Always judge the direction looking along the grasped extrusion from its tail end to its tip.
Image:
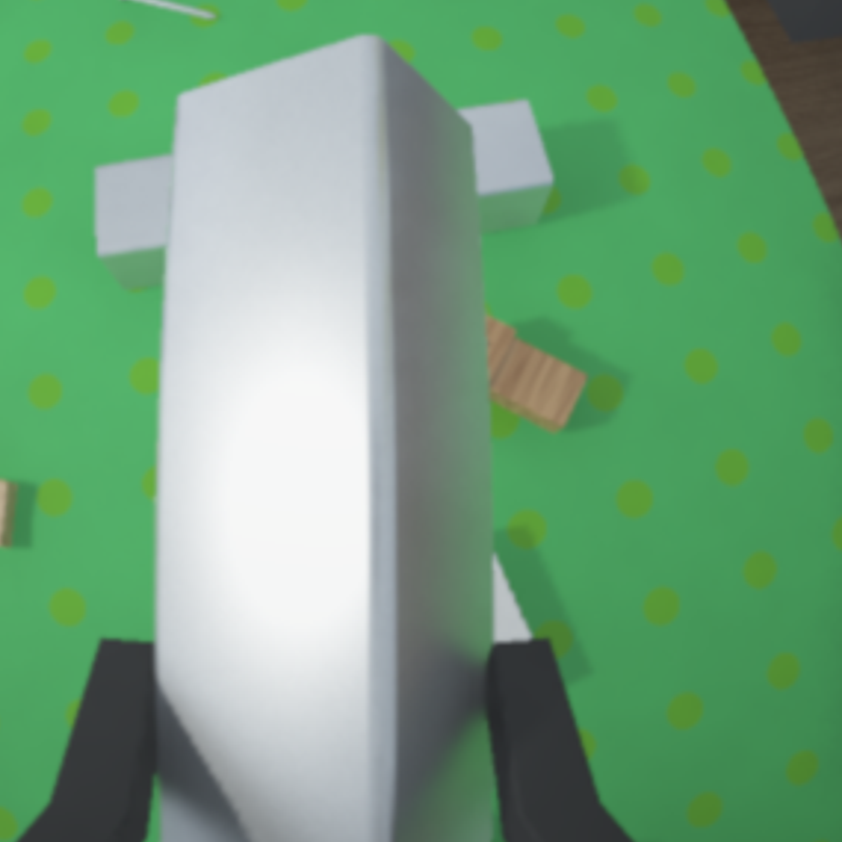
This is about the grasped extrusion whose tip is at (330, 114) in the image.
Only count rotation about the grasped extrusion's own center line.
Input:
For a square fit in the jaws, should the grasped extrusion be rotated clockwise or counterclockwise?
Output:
clockwise
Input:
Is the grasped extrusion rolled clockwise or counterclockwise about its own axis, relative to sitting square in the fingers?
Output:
counterclockwise
